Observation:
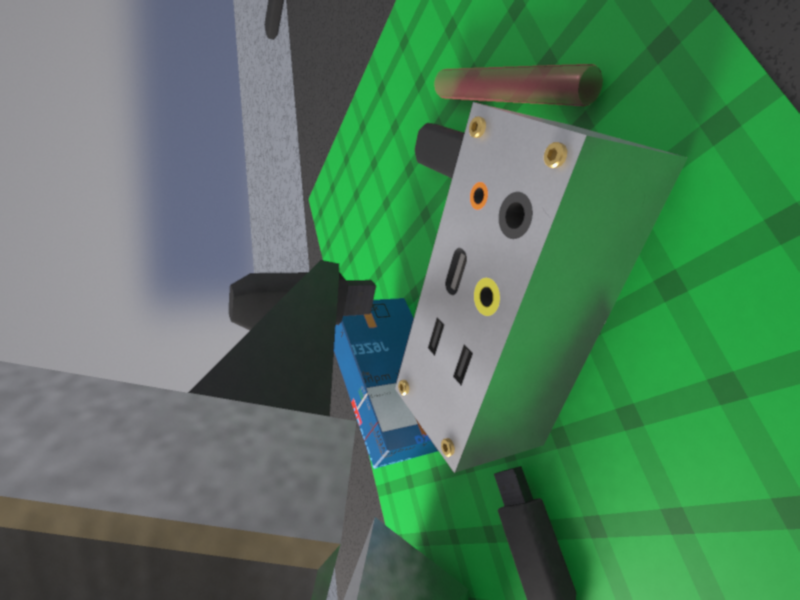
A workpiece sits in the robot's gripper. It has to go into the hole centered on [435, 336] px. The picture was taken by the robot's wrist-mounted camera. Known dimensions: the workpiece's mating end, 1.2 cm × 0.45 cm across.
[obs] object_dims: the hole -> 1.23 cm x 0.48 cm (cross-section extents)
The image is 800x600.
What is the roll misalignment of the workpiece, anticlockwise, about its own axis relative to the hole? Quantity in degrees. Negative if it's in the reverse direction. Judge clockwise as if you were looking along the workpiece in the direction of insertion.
0

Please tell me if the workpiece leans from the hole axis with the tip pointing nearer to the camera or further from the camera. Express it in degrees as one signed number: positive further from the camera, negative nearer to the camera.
0

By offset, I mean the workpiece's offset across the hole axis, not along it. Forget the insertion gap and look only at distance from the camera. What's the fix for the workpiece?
Move it toward the camera.

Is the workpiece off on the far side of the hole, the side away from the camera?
Yes

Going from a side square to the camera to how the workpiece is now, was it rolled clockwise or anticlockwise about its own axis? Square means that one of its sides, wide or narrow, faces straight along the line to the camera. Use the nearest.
clockwise
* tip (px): (371, 297)
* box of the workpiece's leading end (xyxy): [365, 279, 377, 314]
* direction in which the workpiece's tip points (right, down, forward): [0.86, -0.05, 0.51]
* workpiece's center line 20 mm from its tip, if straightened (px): (317, 299)
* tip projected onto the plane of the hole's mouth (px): (393, 295)
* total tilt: 0°
